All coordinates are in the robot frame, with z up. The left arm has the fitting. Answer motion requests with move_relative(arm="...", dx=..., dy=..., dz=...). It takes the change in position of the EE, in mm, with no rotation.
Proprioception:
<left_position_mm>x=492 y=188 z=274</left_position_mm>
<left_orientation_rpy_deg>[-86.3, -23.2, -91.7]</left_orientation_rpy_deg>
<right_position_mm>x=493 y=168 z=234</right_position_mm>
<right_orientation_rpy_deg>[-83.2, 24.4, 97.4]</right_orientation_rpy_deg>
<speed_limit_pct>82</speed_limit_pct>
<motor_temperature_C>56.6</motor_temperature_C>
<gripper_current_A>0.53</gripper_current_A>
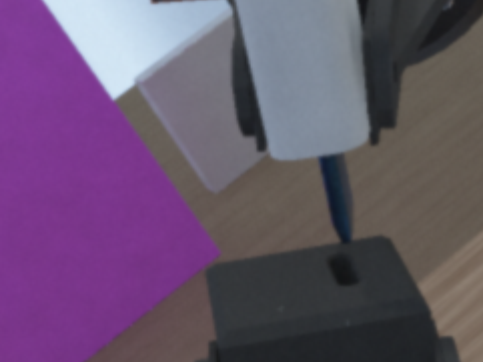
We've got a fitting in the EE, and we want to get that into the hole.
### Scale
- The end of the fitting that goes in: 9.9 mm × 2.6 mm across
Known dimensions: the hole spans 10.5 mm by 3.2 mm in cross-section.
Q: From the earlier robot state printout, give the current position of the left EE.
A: x=492 y=188 z=274
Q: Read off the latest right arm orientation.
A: [-83.2, 24.4, 97.4]
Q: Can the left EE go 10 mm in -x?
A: move_relative(arm="left", dx=-10, dy=0, dz=0)
